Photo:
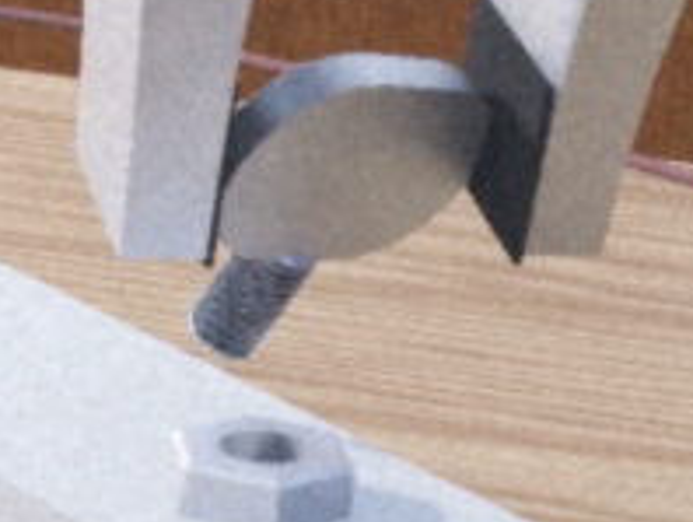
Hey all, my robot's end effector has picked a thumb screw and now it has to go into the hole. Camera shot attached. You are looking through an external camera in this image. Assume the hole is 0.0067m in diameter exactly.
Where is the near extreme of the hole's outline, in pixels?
[262, 464]

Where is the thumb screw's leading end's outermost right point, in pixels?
[252, 351]

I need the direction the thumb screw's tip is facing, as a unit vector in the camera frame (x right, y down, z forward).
[-0.54, 0.75, 0.39]

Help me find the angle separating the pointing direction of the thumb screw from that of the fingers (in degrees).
24°

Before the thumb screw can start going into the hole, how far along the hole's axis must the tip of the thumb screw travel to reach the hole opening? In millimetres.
2.0 mm

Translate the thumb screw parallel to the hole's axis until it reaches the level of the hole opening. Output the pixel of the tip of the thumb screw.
[217, 359]

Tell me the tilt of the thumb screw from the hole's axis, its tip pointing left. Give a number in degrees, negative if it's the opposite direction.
+27

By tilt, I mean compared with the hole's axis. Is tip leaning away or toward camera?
away

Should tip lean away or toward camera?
toward

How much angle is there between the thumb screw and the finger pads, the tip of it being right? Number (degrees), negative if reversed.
-21

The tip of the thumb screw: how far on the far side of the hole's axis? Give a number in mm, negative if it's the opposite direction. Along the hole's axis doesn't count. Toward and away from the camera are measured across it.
+18.2

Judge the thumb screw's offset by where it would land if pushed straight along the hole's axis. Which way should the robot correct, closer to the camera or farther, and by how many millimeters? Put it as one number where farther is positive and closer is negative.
-18.2 mm

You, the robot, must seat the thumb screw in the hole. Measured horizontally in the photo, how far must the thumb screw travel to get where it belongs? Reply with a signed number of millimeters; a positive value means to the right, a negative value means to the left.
+3.9 mm
